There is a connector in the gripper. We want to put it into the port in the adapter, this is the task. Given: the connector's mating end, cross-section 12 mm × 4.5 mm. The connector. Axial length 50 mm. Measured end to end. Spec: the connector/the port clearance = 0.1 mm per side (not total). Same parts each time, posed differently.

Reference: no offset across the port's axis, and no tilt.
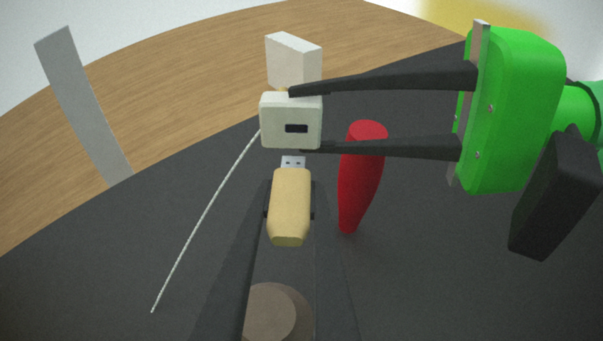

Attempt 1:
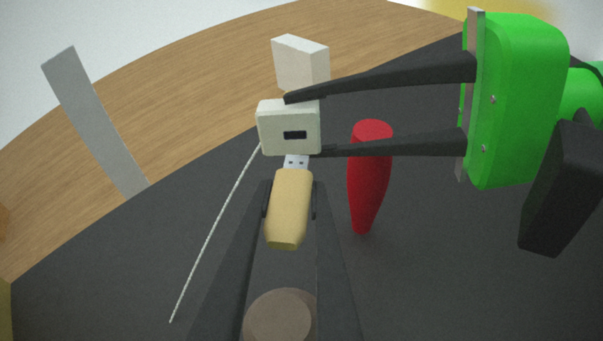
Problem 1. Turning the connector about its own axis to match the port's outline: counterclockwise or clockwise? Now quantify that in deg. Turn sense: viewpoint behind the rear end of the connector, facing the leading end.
Counterclockwise, 2 deg

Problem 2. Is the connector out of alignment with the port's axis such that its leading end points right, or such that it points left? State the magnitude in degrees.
Right, 4 deg
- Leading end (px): (297, 157)

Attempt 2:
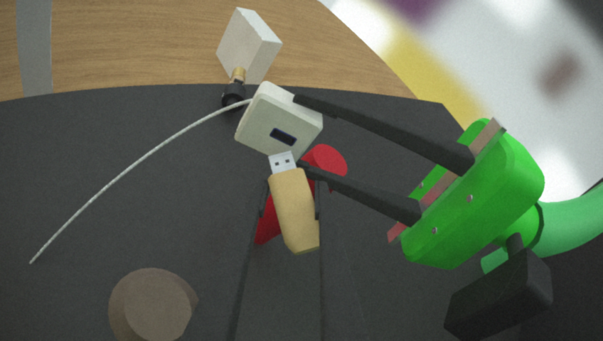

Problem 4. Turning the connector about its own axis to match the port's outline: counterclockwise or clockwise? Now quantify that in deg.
Clockwise, 35 deg

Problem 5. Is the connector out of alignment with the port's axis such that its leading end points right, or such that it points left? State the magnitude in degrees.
Left, 21 deg
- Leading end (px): (279, 155)

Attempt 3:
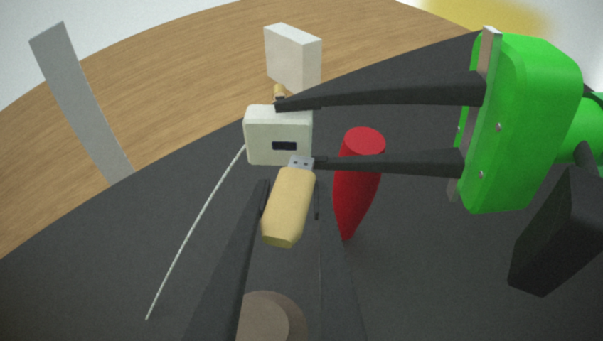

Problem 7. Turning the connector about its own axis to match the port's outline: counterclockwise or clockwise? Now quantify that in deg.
0 deg

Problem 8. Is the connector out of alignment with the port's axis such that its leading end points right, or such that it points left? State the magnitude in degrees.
Right, 10 deg
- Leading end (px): (302, 159)

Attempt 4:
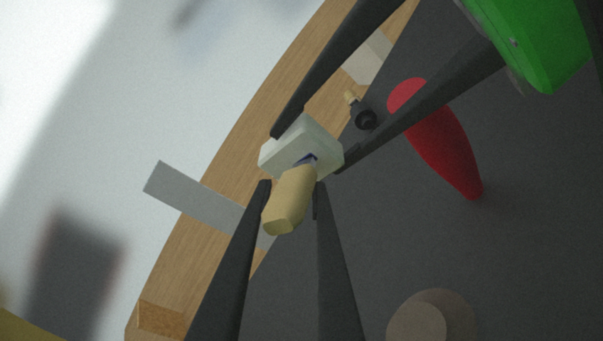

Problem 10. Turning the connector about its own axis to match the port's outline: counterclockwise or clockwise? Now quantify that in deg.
Counterclockwise, 14 deg

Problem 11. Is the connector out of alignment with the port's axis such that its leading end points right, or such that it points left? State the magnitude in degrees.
Right, 11 deg
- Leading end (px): (304, 163)

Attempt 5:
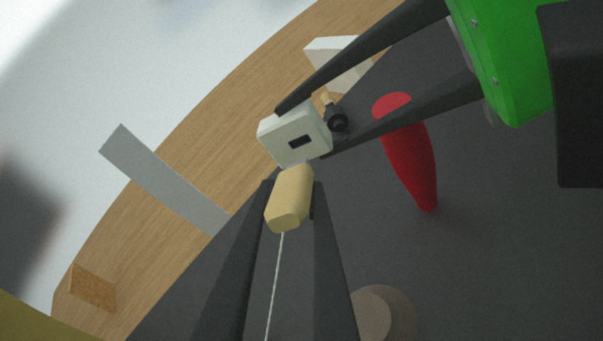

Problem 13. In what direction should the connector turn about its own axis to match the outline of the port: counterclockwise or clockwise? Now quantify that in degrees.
Counterclockwise, 1 deg

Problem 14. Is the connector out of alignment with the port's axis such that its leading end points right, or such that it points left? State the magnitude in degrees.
Right, 5 deg
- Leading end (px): (298, 164)

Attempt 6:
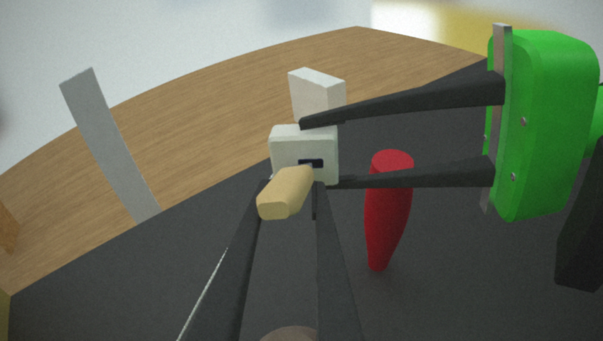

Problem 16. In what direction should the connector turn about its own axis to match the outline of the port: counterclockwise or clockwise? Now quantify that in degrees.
Clockwise, 9 deg

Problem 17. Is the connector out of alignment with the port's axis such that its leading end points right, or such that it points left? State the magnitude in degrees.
Right, 9 deg
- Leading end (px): (301, 168)

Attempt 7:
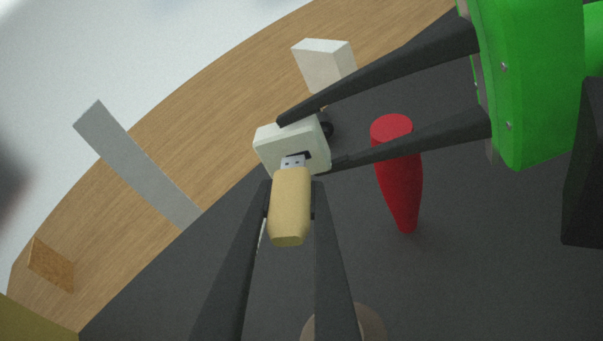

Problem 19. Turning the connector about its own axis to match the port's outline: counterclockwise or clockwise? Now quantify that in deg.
Counterclockwise, 8 deg

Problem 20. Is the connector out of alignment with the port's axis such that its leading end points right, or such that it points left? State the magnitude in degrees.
0 deg
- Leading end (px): (293, 159)
